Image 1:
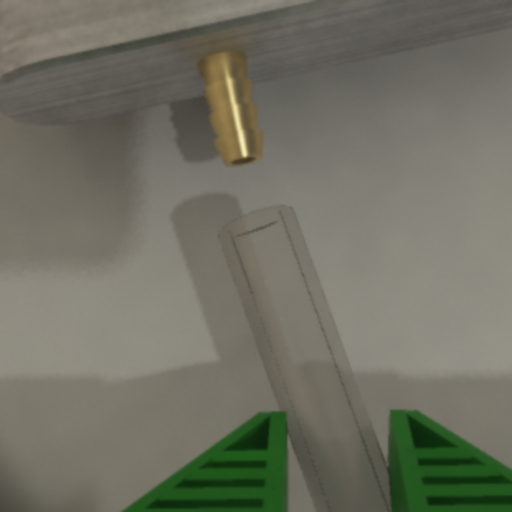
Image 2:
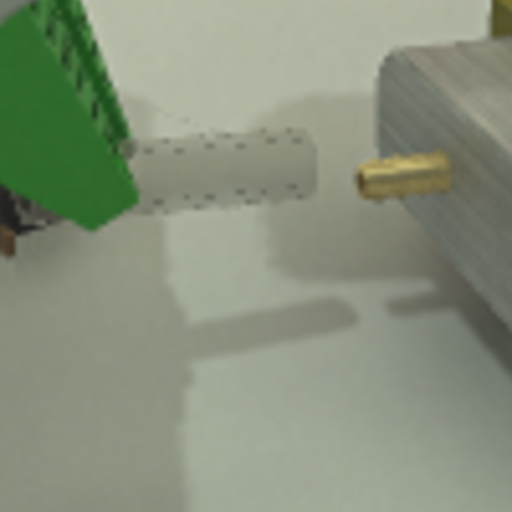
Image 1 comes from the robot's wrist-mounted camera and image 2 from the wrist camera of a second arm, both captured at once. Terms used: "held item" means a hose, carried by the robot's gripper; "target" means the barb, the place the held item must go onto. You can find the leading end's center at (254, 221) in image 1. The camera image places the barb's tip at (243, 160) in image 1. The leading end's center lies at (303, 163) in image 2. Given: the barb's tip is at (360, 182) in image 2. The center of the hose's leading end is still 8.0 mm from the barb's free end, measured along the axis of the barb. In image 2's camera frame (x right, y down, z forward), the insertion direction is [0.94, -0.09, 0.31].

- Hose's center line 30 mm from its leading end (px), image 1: (342, 464)
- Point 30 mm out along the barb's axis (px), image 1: (297, 405)
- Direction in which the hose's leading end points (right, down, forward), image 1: [-0.34, -0.94, 0.04]
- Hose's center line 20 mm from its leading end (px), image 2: (163, 175)
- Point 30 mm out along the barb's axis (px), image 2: (142, 210)
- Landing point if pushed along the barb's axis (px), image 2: (360, 155)
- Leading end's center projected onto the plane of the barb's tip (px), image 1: (239, 153)
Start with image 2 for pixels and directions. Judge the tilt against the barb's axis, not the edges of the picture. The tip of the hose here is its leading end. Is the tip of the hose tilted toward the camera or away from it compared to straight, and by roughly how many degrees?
Away from the camera, 9°
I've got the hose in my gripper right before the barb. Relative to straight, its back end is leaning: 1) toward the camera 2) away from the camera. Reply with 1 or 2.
1
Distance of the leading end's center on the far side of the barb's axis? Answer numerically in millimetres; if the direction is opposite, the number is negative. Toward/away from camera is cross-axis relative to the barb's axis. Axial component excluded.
-1
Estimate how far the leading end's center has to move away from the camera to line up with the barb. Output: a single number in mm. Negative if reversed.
1
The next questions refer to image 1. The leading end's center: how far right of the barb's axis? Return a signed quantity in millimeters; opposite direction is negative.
0
